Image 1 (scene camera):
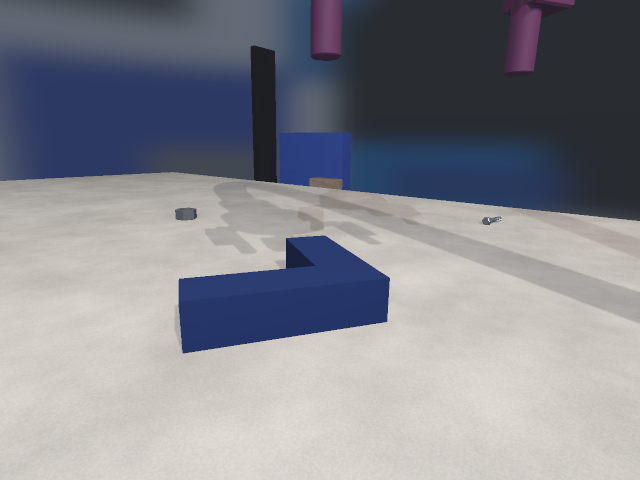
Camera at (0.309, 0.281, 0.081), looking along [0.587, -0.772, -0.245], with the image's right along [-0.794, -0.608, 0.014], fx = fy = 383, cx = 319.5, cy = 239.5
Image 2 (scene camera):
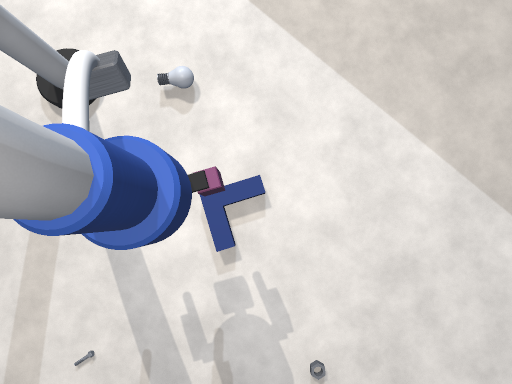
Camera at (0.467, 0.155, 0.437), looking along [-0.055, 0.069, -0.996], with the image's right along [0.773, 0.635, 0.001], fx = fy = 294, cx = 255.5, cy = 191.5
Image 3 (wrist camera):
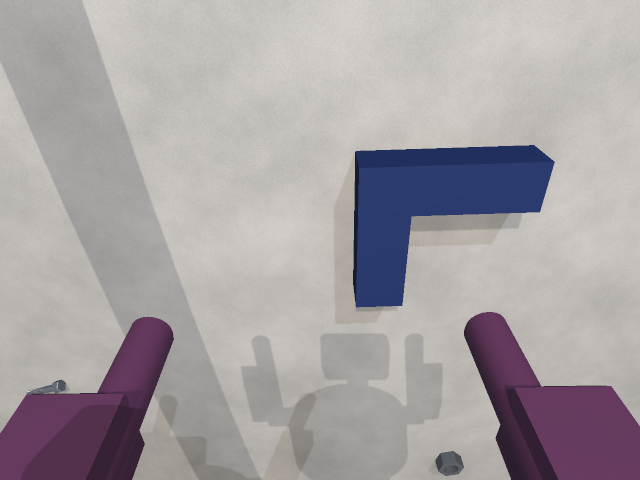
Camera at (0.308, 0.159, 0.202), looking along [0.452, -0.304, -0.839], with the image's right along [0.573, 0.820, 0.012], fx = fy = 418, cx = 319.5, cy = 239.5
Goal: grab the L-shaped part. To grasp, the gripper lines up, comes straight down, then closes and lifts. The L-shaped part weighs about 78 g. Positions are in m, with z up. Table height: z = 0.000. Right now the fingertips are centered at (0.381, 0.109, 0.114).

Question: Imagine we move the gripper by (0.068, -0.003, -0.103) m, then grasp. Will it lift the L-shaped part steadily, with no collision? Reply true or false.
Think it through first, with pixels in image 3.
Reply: Open fingertips: (307, 272) and (455, 270)
Their height above the table: 0.011 m
Way in: clear.
The fingers overlap it by 0.011 m from their tips.
Width at the pads: 0.026 m
Once gripped, the pads press on it head-on.
Weight: about 78 g
Center of mass: (418, 211), 0.043 m horizontally from the middle of where it's gripped
The pads can hold that.
Answer: true

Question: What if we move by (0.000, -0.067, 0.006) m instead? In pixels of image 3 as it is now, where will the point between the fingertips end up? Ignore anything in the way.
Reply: (153, 427)

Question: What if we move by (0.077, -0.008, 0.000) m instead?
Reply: (418, 457)
